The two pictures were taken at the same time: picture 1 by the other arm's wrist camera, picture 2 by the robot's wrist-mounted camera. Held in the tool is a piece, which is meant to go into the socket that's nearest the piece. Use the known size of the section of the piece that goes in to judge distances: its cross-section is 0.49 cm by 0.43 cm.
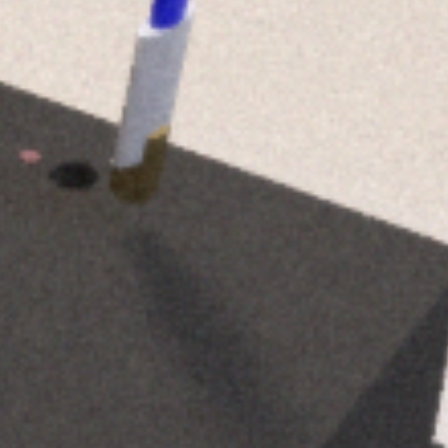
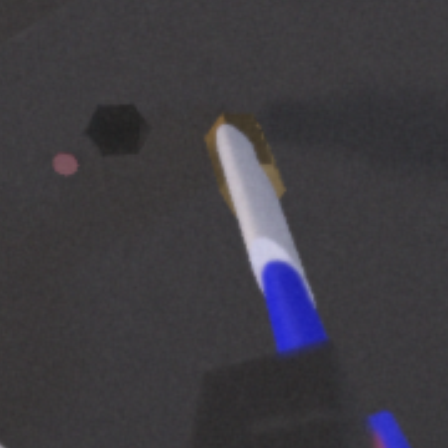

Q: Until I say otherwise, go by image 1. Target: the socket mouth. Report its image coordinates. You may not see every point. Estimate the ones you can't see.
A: (74, 174)
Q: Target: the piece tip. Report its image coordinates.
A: (132, 190)
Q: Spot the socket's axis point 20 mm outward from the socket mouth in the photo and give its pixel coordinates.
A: (81, 6)
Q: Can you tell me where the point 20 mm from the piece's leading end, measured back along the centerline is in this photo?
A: (165, 26)
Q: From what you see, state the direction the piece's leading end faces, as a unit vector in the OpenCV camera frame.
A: [-0.15, 0.70, 0.70]
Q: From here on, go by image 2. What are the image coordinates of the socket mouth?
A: (118, 131)
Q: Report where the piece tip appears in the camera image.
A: (235, 136)
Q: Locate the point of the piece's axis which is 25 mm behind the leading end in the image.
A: (296, 323)
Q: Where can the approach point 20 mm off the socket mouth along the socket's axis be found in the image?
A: (109, 284)
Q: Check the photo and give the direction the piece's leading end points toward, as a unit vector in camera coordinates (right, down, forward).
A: [-0.21, -0.59, 0.78]
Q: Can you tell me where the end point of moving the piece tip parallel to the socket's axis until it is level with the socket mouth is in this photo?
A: (233, 113)
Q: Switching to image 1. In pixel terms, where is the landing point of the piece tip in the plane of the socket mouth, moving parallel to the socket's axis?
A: (130, 219)
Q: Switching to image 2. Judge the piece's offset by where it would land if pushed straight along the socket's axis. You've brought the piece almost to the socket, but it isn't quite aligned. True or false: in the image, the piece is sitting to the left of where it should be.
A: False
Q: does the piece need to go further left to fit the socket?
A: yes
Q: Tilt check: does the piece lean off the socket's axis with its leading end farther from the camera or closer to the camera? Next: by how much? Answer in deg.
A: Farther, 3.7 degrees
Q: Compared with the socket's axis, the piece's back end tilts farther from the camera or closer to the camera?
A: Closer
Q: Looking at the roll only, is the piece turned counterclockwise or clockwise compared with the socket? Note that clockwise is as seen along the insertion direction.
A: Clockwise
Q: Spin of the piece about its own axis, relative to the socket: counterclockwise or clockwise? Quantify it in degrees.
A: Clockwise, 6.7 degrees
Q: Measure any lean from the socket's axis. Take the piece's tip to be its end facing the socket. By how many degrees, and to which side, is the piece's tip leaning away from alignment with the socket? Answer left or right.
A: 6.0 degrees, left
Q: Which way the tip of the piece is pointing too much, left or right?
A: It points too much to the left.
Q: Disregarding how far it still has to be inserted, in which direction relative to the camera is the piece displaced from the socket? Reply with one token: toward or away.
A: toward
